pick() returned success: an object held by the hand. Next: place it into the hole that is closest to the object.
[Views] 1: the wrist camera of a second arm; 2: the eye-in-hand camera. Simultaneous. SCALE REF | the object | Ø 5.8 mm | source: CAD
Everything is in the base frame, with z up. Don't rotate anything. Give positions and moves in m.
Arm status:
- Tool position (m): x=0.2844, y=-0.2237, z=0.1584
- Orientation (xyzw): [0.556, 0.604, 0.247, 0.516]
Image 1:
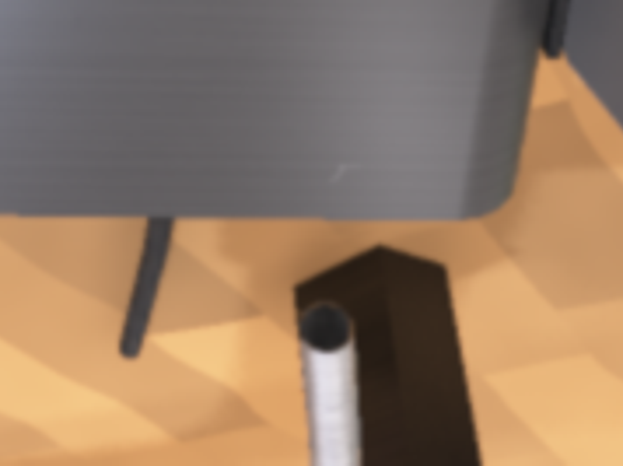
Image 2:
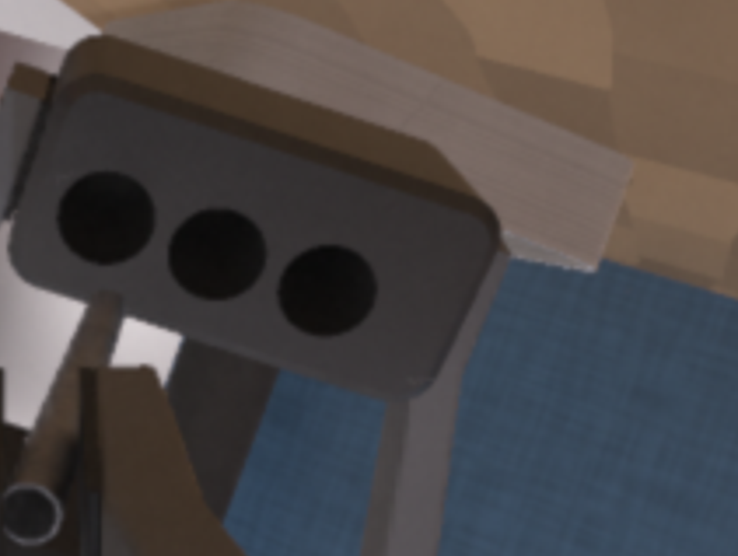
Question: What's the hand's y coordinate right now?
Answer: -0.2237

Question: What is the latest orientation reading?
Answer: [0.556, 0.604, 0.247, 0.516]

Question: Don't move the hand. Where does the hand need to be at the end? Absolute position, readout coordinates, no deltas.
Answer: x=0.2844, y=-0.2237, z=0.1584
